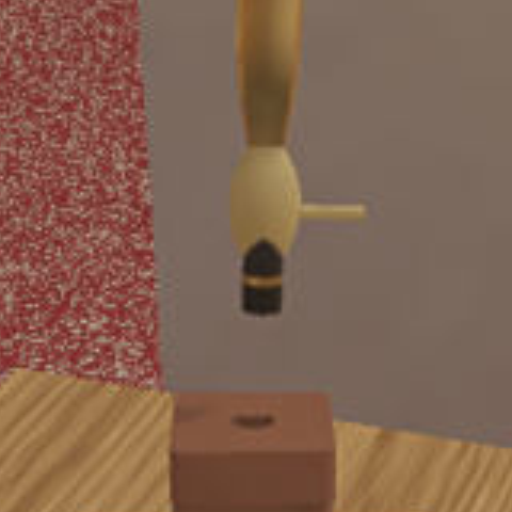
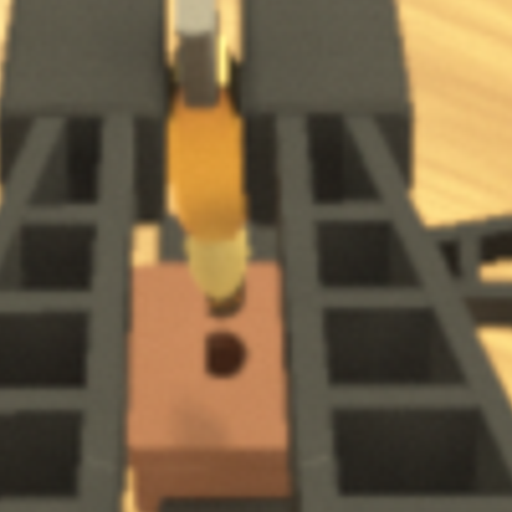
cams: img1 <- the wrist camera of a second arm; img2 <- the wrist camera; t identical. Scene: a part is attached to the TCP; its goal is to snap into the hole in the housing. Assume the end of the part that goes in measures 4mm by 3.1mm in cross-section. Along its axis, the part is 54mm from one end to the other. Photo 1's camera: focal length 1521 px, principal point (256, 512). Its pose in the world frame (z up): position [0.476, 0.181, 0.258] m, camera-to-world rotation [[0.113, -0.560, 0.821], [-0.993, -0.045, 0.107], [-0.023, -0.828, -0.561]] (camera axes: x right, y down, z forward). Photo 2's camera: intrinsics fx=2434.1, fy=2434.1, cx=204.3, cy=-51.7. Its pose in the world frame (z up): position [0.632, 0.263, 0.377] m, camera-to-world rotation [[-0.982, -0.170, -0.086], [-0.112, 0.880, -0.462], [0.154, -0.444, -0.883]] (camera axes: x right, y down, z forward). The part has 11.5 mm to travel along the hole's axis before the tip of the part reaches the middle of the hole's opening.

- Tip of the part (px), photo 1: (261, 310)
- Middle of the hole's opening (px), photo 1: (252, 420)
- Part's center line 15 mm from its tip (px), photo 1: (265, 155)
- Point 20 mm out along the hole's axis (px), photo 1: (250, 224)
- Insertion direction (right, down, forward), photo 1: [0.00, 0.91, 0.42]
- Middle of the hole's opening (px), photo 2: (221, 354)
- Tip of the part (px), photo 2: (221, 297)
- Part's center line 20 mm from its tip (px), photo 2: (213, 198)
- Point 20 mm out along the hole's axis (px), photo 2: (222, 272)
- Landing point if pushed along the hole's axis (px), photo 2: (221, 343)
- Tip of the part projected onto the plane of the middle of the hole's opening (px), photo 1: (262, 420)

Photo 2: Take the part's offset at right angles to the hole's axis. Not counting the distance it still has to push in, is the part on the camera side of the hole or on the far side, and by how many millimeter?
On the far side, 1.0 mm.

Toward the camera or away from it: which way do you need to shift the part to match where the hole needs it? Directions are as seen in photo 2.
Toward

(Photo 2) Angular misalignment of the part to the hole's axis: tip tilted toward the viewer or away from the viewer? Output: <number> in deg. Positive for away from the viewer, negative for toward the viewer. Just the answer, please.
-1.4
